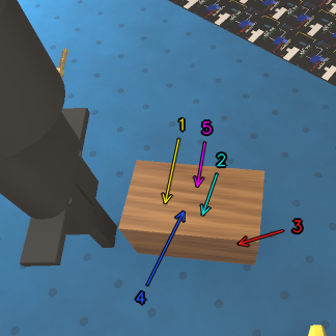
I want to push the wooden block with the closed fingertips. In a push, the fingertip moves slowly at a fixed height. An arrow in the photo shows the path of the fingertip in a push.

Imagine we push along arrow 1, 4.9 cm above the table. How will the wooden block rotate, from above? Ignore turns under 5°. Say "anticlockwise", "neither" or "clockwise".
anticlockwise
